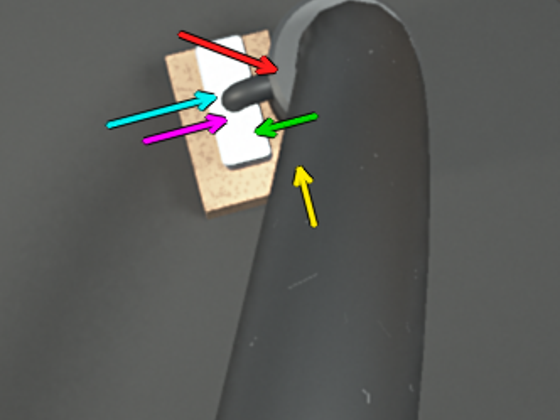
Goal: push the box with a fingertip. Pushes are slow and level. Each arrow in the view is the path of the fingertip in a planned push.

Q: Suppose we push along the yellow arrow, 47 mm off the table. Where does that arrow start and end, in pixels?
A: From [314, 224] to [299, 169]

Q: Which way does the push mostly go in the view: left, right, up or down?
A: up

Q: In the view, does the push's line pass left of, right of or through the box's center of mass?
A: Right of it

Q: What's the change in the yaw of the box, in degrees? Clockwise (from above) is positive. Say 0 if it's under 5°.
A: -15
